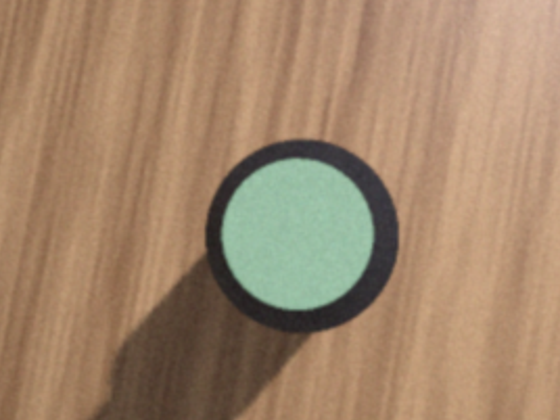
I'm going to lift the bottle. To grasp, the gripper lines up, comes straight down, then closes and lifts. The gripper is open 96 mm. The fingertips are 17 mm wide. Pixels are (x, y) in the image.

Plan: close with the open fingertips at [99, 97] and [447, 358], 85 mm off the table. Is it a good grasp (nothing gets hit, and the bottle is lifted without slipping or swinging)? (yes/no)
yes
